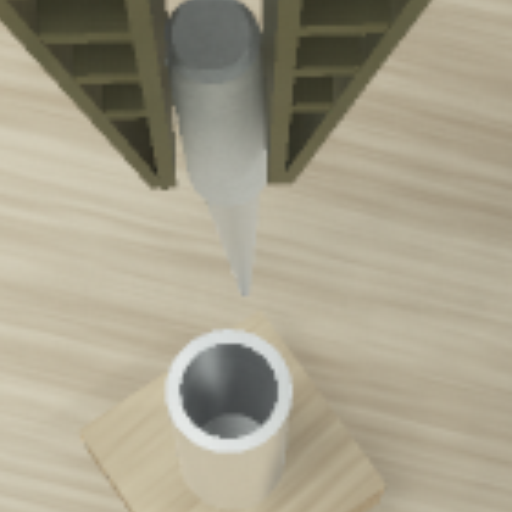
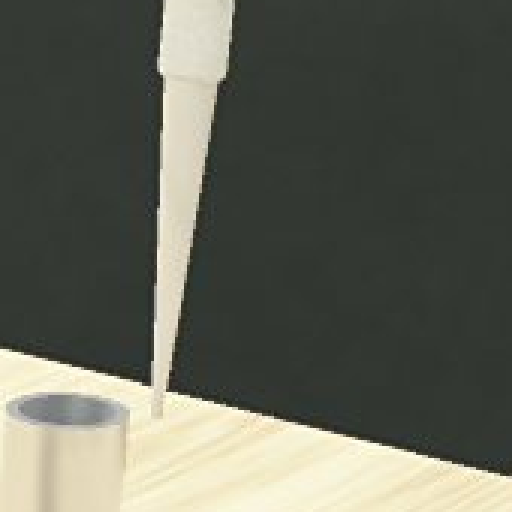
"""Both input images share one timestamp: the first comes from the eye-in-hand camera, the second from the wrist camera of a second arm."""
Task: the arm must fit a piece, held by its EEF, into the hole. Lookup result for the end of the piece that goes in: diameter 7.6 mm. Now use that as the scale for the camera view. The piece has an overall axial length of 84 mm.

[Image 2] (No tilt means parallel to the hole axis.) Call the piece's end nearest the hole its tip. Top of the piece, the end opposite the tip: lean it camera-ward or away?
Camera-ward
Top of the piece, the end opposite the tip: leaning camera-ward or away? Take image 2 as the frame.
Away
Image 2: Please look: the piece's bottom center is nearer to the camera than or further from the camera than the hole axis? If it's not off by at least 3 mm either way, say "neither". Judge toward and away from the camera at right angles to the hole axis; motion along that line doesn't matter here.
Nearer
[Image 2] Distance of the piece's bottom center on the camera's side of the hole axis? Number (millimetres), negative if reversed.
+7.0
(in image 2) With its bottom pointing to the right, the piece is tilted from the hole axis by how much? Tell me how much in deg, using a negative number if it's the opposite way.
-1
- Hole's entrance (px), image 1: (229, 390)
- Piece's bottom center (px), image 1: (245, 291)
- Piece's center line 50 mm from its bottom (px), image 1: (228, 164)
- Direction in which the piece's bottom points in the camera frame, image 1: [-0.01, 0.24, 0.97]
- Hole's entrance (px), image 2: (67, 409)
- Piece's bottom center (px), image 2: (156, 417)
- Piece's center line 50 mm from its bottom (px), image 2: (192, 66)
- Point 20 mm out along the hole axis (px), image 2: (78, 273)
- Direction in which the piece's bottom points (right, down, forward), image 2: [-0.11, 0.99, 0.05]
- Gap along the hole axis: 1.8 mm
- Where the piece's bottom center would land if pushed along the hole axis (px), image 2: (155, 429)
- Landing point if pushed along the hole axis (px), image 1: (245, 295)
